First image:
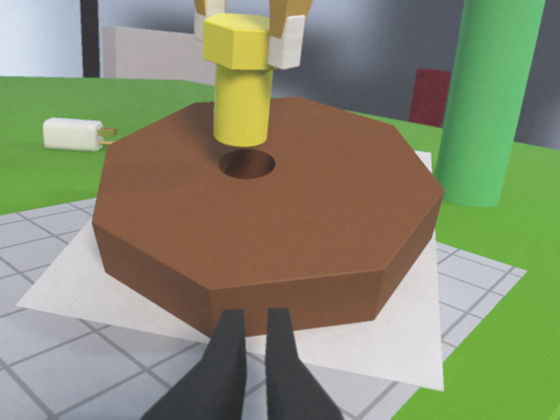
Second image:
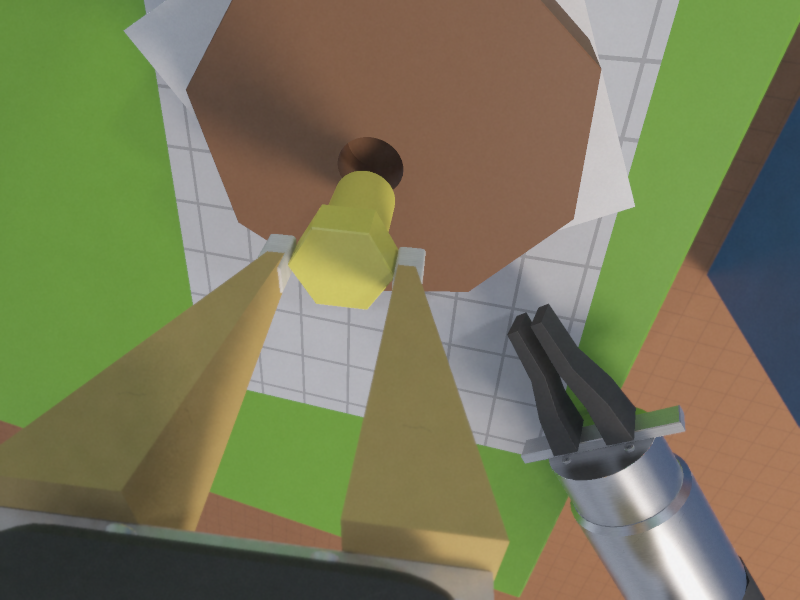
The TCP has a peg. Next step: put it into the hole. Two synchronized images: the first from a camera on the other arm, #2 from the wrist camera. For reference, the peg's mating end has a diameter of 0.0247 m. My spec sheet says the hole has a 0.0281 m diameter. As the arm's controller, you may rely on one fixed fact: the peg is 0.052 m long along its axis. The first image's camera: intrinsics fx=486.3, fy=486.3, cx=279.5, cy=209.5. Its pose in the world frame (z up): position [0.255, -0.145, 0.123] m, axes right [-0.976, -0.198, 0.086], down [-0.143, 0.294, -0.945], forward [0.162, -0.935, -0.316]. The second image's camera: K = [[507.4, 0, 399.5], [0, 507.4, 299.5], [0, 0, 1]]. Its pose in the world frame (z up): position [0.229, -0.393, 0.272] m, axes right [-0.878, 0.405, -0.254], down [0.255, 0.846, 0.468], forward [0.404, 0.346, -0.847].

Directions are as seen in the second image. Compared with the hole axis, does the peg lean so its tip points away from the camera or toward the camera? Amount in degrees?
away, 7°
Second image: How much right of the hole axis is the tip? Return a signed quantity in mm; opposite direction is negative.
1.3
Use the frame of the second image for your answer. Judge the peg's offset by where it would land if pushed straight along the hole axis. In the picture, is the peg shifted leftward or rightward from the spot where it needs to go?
It's shifted rightward.
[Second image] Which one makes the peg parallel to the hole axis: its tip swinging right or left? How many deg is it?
left, 2°
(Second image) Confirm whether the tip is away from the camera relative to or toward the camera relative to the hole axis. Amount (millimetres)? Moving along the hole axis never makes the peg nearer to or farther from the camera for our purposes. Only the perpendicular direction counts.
away, 4.0 mm
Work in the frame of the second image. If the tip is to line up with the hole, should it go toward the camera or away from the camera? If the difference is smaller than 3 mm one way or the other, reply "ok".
toward
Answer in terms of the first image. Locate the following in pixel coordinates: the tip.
(240, 138)
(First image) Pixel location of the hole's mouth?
(246, 163)
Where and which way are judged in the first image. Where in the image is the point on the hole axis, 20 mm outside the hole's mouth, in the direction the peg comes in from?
(245, 126)
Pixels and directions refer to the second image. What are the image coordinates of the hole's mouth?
(370, 167)
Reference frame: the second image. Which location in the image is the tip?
(365, 197)
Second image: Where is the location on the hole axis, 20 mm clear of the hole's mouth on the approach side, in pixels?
(362, 194)
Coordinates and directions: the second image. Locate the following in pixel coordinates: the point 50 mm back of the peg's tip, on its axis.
(341, 268)
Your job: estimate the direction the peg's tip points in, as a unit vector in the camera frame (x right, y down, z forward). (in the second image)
[0.11, -0.63, 0.77]
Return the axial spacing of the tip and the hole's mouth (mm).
15.8 mm
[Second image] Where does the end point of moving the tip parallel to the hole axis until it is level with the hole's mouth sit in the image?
(371, 176)
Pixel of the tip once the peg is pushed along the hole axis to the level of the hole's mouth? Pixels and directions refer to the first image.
(241, 166)
